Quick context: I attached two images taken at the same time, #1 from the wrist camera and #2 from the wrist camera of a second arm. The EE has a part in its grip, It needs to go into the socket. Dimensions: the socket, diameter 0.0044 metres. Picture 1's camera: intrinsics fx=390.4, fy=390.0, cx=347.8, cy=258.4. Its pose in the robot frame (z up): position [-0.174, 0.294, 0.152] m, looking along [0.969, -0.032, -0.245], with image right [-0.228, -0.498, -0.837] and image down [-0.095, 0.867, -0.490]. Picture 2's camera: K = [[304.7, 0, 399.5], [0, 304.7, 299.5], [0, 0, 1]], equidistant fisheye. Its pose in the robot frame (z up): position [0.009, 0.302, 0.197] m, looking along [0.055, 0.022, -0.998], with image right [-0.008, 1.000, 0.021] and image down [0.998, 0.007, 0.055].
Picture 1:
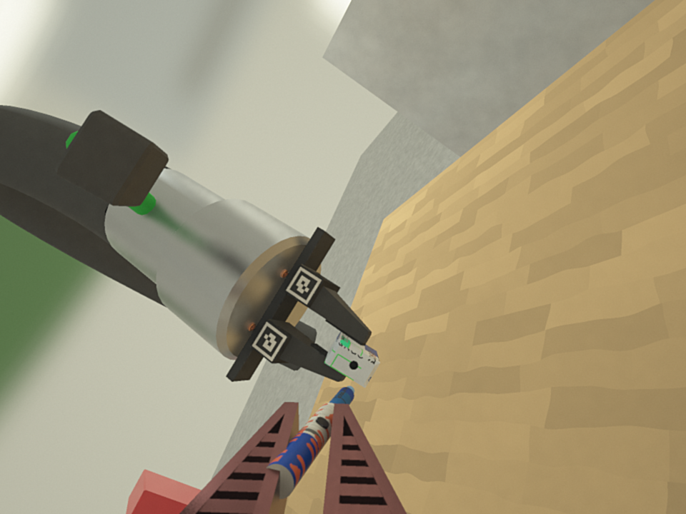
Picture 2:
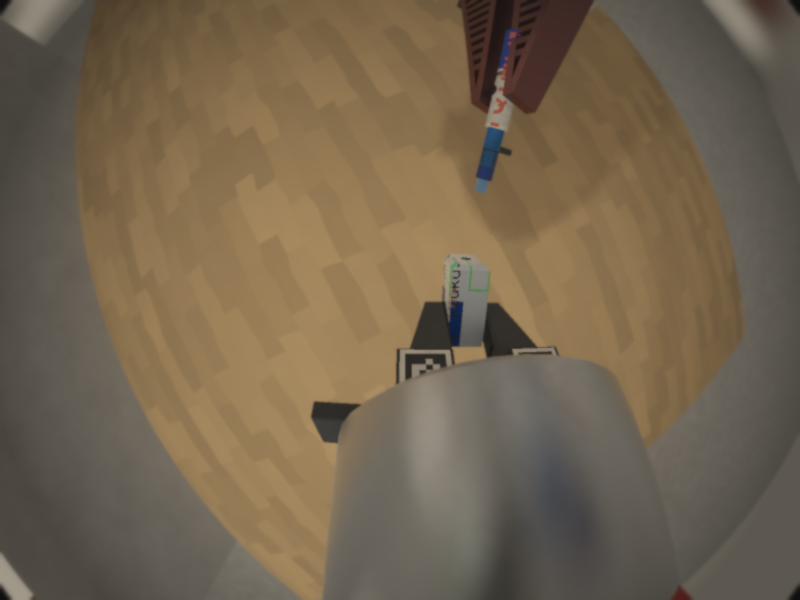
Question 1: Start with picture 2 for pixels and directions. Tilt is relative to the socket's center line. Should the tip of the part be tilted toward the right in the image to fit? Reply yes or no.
yes
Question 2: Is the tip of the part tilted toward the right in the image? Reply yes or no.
no
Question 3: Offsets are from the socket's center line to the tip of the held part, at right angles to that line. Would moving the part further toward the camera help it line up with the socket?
Yes
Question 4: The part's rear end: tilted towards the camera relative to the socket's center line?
yes
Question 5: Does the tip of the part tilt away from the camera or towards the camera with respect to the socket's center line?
away
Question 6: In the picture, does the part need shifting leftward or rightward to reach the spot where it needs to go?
It needs shifting leftward.
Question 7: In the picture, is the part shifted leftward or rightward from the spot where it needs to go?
It's shifted rightward.
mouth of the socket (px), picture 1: x=353, y=365
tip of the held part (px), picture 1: x=349, y=390
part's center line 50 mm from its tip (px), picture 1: x=302, y=449
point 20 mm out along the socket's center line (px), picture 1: x=353, y=376
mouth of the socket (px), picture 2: x=466, y=258
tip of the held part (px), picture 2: x=480, y=191
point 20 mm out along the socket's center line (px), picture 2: x=468, y=207
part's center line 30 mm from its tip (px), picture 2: x=499, y=117
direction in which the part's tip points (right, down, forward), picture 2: [-0.19, 0.85, 0.50]
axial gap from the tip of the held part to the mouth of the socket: 26.4 mm
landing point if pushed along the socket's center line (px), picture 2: x=476, y=258
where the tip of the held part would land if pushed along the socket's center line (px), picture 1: x=350, y=374
